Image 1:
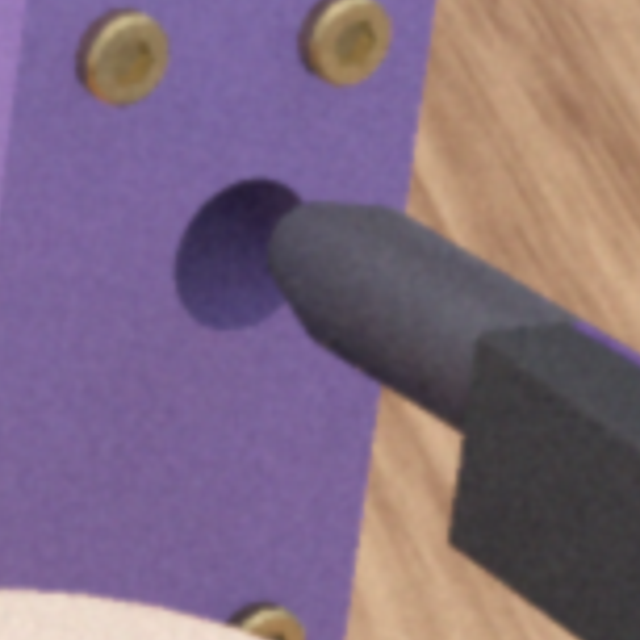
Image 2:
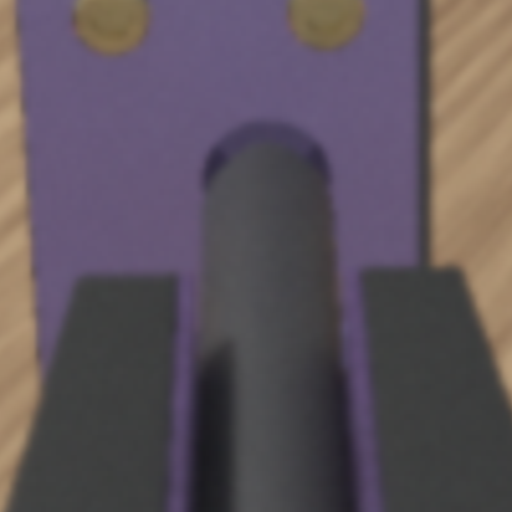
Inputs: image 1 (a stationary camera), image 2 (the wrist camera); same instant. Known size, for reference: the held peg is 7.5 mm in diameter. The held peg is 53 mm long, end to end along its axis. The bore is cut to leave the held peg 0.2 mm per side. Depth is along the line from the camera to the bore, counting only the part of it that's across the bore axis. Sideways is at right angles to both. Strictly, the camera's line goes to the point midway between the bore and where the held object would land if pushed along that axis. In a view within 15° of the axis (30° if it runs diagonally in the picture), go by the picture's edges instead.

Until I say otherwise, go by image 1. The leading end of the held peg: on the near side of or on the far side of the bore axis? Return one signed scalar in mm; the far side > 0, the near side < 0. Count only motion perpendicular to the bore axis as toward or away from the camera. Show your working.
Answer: Image 1: tip at x=309, y=247, bore at x=243, y=254
Image 2: tip at x=267, y=179, bore at x=266, y=180
Let g be the gap along the axis, d the offset away from image 1's camera, and s the offset downward in image 1
s ≈ -2.0 mm
In image 1 it looks 2.4 mm out along the axis: 0.65 g + 0.76 d = 2.4
In image 2 it looks 0.0 mm across the axis (right is positive): 0.86 d - 0.51 s = 0.0
Solving: g = 5.1 mm, d = -1.2 mm
Answer: -1.2
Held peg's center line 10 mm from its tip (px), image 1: x=429, y=320
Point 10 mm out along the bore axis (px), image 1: x=361, y=327
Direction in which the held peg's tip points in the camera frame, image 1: [-0.40, -0.32, 0.86]
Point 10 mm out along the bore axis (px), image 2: x=268, y=249
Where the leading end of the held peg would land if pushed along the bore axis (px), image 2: x=266, y=146
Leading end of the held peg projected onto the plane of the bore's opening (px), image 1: x=250, y=211
